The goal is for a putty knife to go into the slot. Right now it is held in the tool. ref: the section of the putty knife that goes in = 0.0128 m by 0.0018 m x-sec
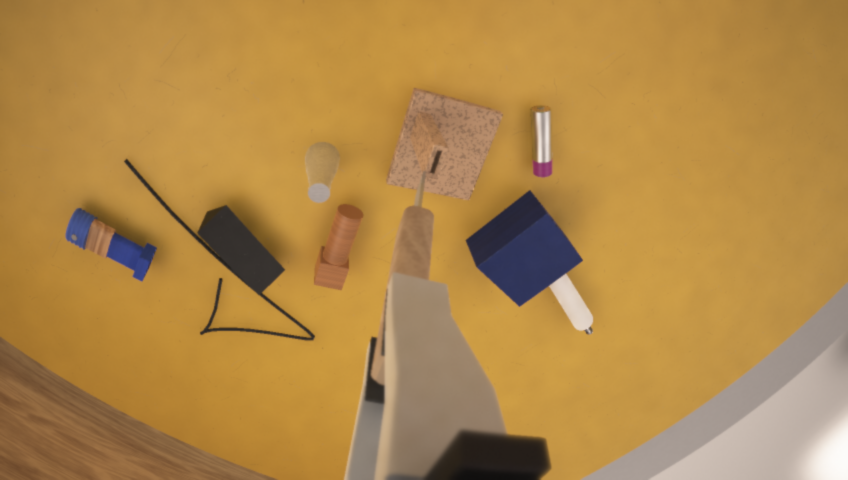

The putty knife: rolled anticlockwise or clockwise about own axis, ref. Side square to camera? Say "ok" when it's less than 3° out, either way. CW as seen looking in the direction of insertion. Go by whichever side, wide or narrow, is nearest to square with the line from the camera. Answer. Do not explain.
clockwise
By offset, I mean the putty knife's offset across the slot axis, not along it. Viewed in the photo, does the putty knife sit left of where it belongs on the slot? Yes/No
Yes
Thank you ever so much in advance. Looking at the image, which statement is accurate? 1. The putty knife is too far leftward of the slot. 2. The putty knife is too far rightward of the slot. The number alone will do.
1
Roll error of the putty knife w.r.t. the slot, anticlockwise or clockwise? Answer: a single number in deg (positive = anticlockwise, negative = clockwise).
1
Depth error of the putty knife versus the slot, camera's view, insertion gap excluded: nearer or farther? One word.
farther
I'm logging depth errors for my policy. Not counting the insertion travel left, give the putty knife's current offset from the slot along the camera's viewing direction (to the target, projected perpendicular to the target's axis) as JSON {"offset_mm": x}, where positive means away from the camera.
{"offset_mm": 6}
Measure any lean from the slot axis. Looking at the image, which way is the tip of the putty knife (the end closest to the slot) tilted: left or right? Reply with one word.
right
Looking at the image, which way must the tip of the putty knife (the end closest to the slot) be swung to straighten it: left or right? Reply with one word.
left
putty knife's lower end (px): [421, 179]
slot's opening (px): [436, 162]
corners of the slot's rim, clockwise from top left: [437, 150], [442, 151], [434, 174], [429, 173]
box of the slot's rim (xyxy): [429, 150, 442, 174]
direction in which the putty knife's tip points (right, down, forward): [0.07, -0.63, 0.77]
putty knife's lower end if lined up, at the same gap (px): [436, 163]
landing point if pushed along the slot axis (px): [421, 178]
